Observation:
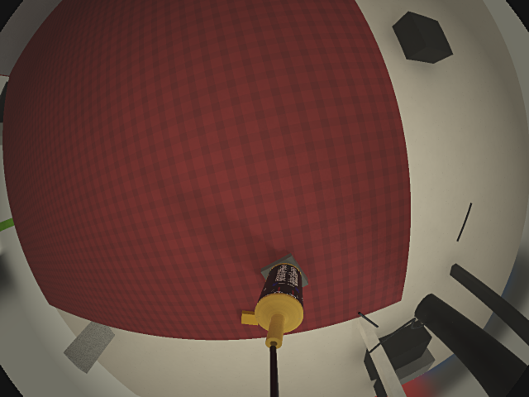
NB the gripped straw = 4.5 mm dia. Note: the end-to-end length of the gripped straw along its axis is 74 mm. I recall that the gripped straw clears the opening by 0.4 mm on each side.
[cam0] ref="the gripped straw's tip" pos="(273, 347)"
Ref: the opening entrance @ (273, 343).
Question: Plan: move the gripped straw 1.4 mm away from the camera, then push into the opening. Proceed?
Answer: No. That move goes the wrong way. Swing the gripped straw's rear end 8° left and 3° away from the camera, pivoting on its tip. Move the gripped straw 1.4 mm toward the camera. Then slide it straight in.
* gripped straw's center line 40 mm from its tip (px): (274, 392)
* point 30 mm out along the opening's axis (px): (267, 375)
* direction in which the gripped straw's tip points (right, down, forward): [0.02, 0.03, 1.00]
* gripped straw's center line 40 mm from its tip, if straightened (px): (263, 393)
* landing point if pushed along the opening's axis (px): (273, 345)
